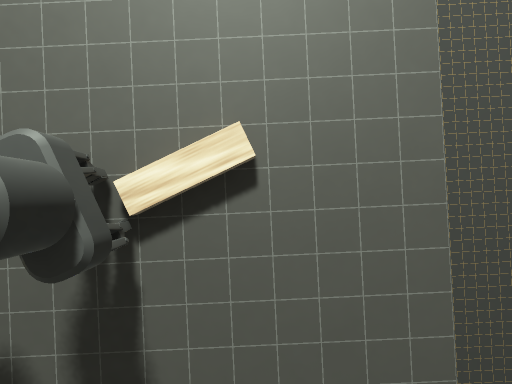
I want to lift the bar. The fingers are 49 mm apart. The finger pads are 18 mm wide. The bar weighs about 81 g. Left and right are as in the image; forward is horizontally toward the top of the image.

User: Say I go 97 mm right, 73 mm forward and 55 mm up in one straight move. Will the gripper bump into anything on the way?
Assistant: Yes.
